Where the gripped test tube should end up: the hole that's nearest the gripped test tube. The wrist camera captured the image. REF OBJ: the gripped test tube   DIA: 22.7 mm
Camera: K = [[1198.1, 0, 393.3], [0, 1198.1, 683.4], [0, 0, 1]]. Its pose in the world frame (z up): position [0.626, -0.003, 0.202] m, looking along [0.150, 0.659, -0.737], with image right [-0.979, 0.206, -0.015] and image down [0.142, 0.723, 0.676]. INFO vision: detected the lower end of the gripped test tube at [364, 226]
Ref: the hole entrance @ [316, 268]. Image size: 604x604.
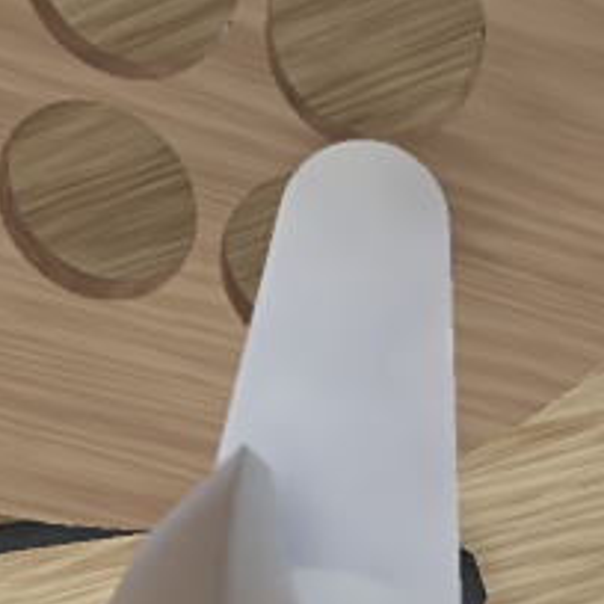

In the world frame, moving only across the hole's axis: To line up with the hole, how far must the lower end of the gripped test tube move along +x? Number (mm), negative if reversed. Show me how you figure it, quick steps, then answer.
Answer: Move right ≈ -5.8 mm, along [-0.94, 0.34, 0.00]
Move farther from the camera ≈ 7.0 mm, along [0.34, 0.94, 0.00]
x: -5.8 × -0.94 + 7.0 × 0.34 = 7.8 mm
Answer: 7.8

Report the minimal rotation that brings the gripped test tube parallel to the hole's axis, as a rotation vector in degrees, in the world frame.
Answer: [-1, 0, 0]

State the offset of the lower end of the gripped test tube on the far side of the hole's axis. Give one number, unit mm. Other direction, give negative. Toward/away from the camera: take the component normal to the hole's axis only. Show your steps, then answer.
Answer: Tip at [364, 226], hole at [316, 268]
Gap along the axis ≈ 0.4 mm
Pushed straight in, it lands at [364, 224]
Its miss has a component of 50.6 px closer to the camera
Scale that way ≈ 7.19 px/mm
Offset = 50.6 / 7.19 = 7.0 mm
Answer: -7.0

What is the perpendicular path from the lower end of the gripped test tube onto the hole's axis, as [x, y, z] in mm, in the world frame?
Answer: [7.9, 4.6, 0.0]

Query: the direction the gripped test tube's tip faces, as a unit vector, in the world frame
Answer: [-0.01, 0.01, -1.00]

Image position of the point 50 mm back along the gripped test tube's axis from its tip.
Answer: [344, 413]

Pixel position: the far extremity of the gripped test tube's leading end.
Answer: [354, 298]

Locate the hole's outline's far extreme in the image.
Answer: [307, 356]

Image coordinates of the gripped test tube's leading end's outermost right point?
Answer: [439, 237]

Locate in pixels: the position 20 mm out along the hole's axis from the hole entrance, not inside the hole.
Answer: [306, 335]

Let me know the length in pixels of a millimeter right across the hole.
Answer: 7.3

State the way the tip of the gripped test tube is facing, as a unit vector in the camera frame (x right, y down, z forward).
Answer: [0.02, -0.67, 0.74]

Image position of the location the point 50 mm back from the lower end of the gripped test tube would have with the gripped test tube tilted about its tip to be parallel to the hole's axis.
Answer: [348, 417]

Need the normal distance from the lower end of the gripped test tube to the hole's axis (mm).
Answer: 9.1 mm
